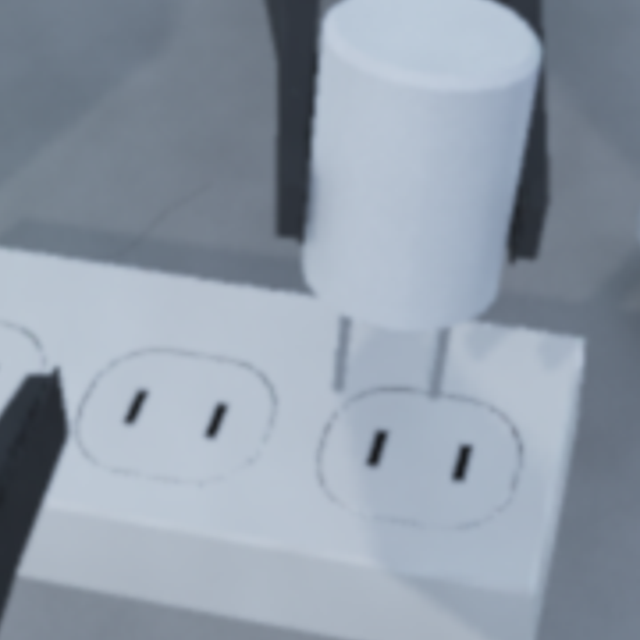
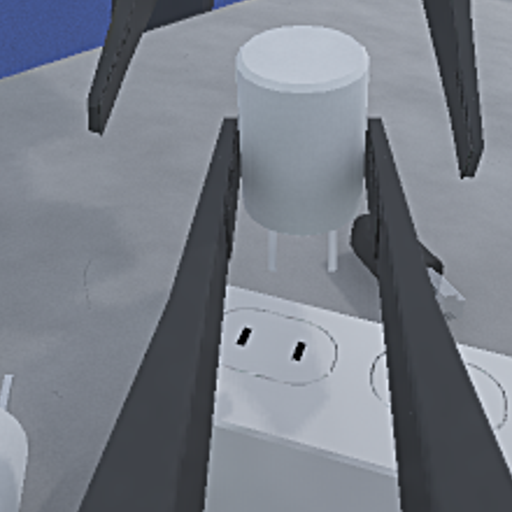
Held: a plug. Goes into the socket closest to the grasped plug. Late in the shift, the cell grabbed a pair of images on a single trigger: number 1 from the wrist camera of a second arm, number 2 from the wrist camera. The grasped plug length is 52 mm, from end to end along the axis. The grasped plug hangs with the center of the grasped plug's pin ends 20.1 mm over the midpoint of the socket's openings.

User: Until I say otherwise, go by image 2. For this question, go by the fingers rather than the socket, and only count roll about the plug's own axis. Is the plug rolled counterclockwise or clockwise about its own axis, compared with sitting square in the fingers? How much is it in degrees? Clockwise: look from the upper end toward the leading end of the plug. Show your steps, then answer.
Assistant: Across its leading end, its midline runs from (269, 262) to (335, 262)
Square in the fingers, that would run from (269, 262) to (335, 262)
So it's rolled about 0°
Answer: 0°

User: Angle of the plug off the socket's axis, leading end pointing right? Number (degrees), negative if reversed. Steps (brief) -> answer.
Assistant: Leading end at (302, 262)
50 mm back along its center line: (302, 60)
If it were straight, that would be at (339, 42)
The difference has a component of 33.0 px left
At about 5.22 px/mm, that's 33.0 / 5.22 = 6.3 mm
Its upper end leans asin(6.3 / 50) = 7° that way, so its leading end points right
Answer: 7

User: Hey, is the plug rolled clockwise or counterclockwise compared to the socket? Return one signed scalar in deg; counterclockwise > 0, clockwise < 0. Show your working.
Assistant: Across its leading end, its midline runs from (269, 262) to (335, 262)
Matched to the socket, that would run from (271, 256) to (334, 267)
So it's rolled about 13° counterclockwise
Answer: 13

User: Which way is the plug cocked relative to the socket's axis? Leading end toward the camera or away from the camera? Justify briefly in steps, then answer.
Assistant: If it were straight, the plug would be seen about 60° from end-on
It's seen about 47° from end-on
Its upper end leans 60 - 47 = 13° toward the camera, so its leading end points away from the camera
Answer: Away

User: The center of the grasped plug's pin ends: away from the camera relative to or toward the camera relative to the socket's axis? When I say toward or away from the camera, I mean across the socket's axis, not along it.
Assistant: Away

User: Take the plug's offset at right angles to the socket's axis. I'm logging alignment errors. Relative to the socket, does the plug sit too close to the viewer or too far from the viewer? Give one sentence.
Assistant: It sits too far from the viewer.
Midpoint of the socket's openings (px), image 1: (419, 455)
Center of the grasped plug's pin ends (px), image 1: (385, 382)
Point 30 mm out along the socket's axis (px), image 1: (413, 321)
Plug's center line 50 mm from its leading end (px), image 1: (432, 41)
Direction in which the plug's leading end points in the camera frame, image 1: [-0.13, 0.79, 0.60]
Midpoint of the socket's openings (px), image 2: (271, 343)
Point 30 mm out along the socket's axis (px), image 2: (290, 224)
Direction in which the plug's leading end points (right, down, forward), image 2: [0.00, 0.86, 0.52]
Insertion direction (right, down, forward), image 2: [-0.15, 0.94, 0.32]
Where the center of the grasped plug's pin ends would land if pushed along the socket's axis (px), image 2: (289, 339)
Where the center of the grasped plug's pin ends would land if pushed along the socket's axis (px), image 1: (391, 469)
